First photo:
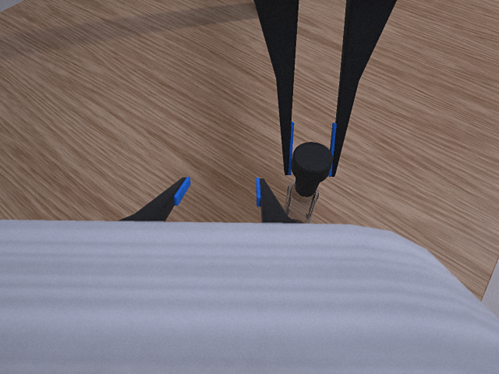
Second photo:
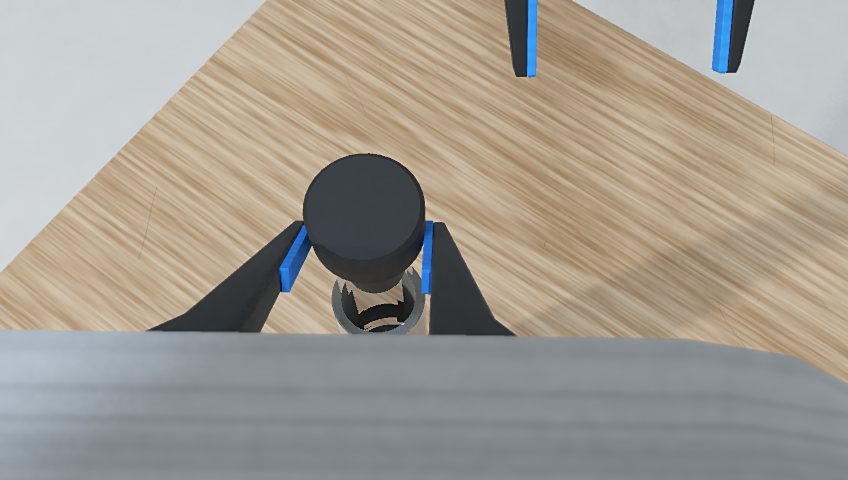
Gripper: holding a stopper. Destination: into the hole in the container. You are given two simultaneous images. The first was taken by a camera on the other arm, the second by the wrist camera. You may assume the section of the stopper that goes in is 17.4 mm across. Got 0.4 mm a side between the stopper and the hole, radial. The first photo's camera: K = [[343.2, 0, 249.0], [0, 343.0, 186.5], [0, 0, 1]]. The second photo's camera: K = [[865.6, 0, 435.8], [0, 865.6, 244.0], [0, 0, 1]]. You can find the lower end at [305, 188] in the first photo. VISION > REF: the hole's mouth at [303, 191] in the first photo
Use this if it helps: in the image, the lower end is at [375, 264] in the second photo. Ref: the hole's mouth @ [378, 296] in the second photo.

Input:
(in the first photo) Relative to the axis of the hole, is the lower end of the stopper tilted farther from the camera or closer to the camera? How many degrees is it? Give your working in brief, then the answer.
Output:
Lower end at [305, 188]
30 mm back along its center line: [311, 161]
If it were straight, that would be at [311, 162]
The difference has a component of 1.3 px farther from the camera
At about 1.3 px/mm, that's 1.3 / 1.3 = 1.0 mm
Its tail end leans asin(1.0 / 30) = 2° that way, so its lower end points closer to the camera
Answer: 2° closer
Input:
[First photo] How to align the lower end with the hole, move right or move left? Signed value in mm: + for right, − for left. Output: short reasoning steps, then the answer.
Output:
Lower end at [305, 188], hole at [303, 191]
Gap along the axis ≈ 11.4 mm
Pushed straight in, it lands at [303, 196]
Its miss has a component of 1.6 px right
Scale that way ≈ 1.41 px/mm
Offset = 1.6 / 1.41 = 1.1 mm
Answer: -1.1
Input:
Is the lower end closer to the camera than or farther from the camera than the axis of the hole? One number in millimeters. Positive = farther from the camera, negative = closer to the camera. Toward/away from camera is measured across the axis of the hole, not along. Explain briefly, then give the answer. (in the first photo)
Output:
The first photo: lower end at [305, 188], hole at [303, 191]
The second photo: lower end at [375, 264], hole at [378, 296]
Let g be the gap along the axis, d the offset away from the first photo's camera, and s the offset to the right in the first photo
s ≈ 1.1 mm
In the first photo it looks 2.8 mm out along the axis: 0.53 g + 0.85 d = 2.8
In the second photo it looks 7.6 mm out along the axis: 0.33 g - 0.85 d + 0.41 s = 7.6
Solving: g = 11.6 mm, d = -3.9 mm
Answer: -3.9
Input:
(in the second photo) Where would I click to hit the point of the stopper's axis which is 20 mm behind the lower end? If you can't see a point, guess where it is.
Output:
[369, 233]
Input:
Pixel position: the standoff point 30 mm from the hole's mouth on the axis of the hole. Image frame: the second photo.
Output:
[369, 251]
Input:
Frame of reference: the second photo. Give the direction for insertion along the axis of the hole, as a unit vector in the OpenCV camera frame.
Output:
[0.00, 0.38, 0.92]
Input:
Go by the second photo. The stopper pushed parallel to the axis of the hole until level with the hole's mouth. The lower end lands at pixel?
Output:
[378, 281]
